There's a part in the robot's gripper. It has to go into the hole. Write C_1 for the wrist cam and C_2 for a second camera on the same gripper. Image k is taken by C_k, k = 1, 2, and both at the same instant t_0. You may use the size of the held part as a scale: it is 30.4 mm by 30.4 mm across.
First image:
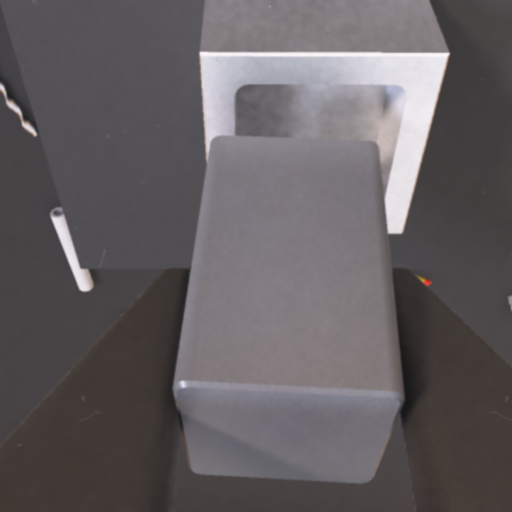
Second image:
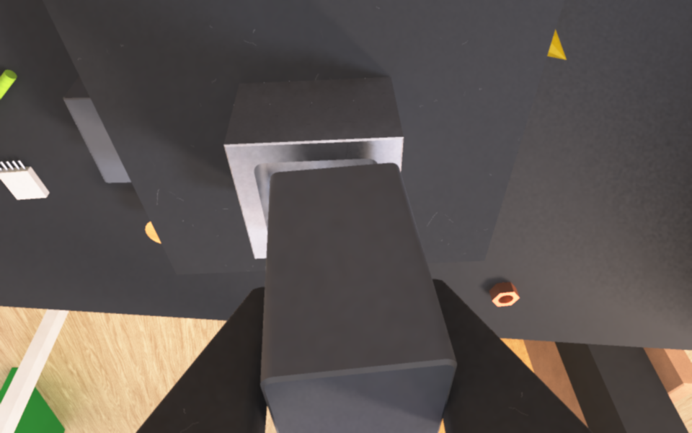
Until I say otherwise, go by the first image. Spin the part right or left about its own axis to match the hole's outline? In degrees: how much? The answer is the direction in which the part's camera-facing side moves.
0°

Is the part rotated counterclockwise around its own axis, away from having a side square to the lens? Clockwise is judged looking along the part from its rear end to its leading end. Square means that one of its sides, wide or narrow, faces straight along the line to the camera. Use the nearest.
no

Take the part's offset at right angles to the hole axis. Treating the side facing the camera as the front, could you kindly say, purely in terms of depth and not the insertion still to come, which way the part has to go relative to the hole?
Toward the front

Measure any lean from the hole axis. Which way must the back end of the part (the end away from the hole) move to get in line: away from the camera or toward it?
Toward it

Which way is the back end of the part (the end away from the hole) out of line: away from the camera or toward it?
Away from the camera

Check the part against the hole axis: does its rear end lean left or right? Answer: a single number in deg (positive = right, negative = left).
-4

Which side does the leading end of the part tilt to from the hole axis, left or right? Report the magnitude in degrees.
4° right
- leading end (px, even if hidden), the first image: (290, 198)
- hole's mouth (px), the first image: (314, 156)
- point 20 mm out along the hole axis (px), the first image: (322, 226)
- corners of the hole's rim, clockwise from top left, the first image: (233, 84), (409, 84), (381, 215), (236, 214)
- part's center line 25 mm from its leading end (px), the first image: (287, 299)
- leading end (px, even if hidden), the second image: (337, 213)
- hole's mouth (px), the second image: (319, 206)
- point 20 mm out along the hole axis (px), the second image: (319, 264)
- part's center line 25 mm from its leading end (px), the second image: (346, 292)
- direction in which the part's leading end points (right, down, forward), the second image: [-0.09, -0.68, 0.73]
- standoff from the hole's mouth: 7.6 mm
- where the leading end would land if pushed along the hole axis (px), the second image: (336, 193)
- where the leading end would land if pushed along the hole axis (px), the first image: (289, 174)
